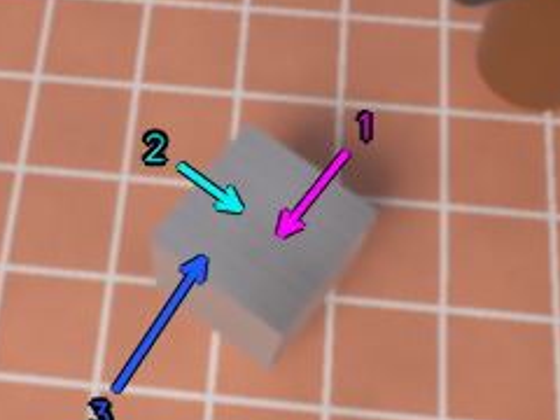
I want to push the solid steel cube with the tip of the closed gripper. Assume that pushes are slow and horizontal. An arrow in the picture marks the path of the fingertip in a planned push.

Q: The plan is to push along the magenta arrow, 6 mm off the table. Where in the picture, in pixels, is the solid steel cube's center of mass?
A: [258, 251]

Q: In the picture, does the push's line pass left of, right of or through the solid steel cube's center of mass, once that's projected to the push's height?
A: Through it

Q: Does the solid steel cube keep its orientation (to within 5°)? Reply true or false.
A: true
